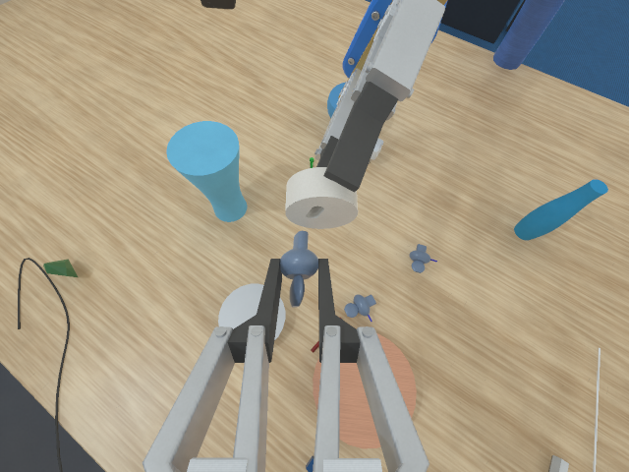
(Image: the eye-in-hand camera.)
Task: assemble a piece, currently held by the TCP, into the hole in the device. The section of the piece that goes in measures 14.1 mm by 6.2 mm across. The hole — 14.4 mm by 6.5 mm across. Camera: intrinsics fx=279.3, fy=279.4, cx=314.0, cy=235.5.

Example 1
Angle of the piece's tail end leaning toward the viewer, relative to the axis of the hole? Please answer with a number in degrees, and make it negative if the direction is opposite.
-1
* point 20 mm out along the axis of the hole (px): x=314, y=249
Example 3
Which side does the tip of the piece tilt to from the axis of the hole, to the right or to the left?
right
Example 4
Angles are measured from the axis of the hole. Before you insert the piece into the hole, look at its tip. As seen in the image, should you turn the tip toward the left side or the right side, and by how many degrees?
The left side, 3 degrees
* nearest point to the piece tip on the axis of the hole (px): x=315, y=213
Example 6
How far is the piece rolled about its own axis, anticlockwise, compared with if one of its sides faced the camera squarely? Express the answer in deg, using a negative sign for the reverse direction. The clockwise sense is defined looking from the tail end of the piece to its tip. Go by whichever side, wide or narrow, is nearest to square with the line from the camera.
-18
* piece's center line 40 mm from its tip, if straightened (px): x=299, y=301
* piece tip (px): x=301, y=234
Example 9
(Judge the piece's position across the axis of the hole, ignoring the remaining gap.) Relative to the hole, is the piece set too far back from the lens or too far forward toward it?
Too far back from the lens, 28.9 mm.
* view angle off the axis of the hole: 63°
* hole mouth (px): x=315, y=212
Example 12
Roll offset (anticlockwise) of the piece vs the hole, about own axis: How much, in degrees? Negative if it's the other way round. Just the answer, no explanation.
-1
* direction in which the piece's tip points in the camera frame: [0.05, -0.93, 0.36]
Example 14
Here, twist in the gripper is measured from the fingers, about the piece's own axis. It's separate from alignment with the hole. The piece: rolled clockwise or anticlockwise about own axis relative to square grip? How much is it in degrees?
clockwise, 22°
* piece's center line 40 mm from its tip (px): x=295, y=302
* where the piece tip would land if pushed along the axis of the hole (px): x=301, y=233
